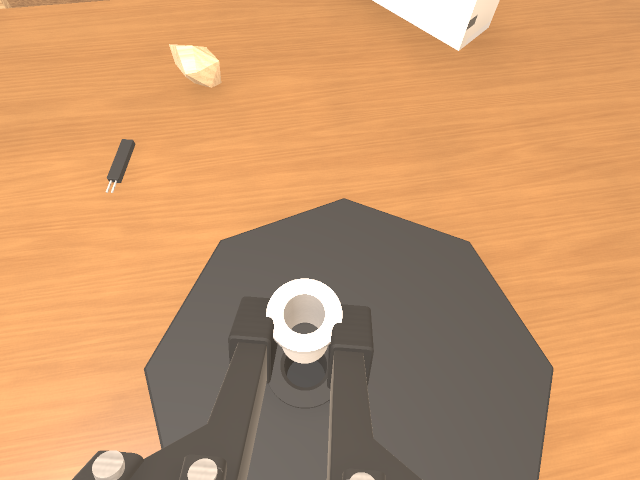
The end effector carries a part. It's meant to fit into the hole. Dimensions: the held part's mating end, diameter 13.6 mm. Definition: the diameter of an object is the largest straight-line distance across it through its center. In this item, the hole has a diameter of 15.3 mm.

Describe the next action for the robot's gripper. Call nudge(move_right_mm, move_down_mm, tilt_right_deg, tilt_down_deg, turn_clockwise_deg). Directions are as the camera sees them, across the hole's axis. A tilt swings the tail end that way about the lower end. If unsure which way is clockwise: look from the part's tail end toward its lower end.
nudge(0.0, -0.2, 0, 0, 0)

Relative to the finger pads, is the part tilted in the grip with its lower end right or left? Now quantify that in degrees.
0°
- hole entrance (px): (305, 364)
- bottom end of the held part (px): (304, 339)
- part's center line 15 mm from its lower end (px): (304, 323)
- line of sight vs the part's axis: 16°
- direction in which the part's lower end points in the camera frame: [-0.03, 0.48, 0.88]

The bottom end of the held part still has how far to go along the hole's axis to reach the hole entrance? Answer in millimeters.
Hard to tell from nearly end-on: about 28 to 45 mm. A side view would settle it.
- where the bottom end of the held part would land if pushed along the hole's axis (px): (305, 364)
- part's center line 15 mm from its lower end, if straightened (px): (304, 323)
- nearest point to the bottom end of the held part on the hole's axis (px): (304, 338)
